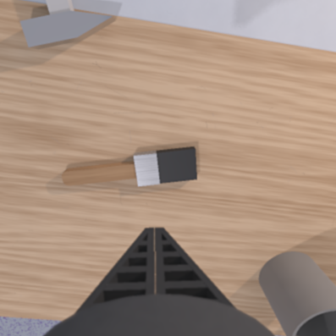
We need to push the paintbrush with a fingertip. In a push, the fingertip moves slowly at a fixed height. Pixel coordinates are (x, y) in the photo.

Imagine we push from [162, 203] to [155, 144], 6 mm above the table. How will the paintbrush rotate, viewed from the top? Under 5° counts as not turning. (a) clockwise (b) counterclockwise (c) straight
b
